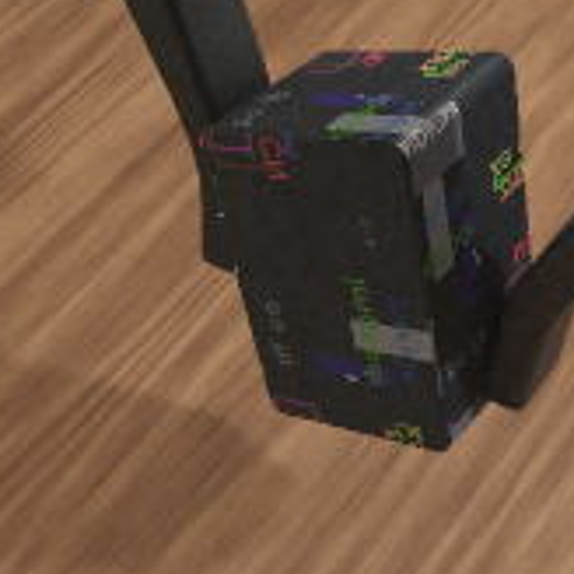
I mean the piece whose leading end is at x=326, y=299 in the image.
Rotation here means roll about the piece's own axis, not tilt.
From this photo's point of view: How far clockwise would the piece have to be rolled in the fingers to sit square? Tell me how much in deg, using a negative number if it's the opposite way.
20
